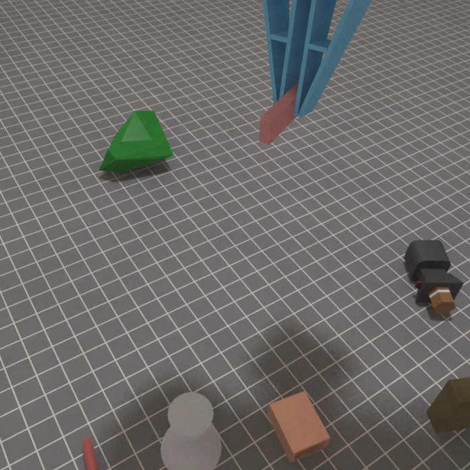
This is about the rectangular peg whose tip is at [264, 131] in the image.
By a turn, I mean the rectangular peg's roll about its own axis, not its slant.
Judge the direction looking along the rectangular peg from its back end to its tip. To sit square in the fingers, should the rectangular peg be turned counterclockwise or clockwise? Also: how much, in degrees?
Clockwise, 3°

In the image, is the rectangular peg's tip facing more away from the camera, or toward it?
Toward
